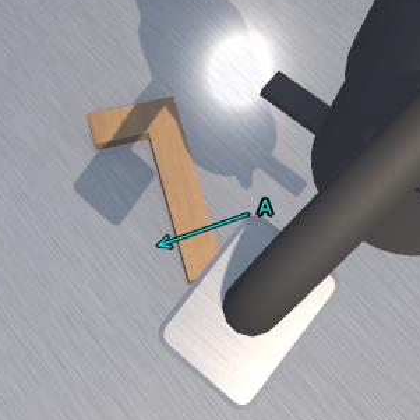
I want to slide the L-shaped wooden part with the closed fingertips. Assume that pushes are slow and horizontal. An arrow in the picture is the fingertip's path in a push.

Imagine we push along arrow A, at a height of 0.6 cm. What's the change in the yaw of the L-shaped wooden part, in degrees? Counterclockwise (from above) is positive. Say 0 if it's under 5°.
-26
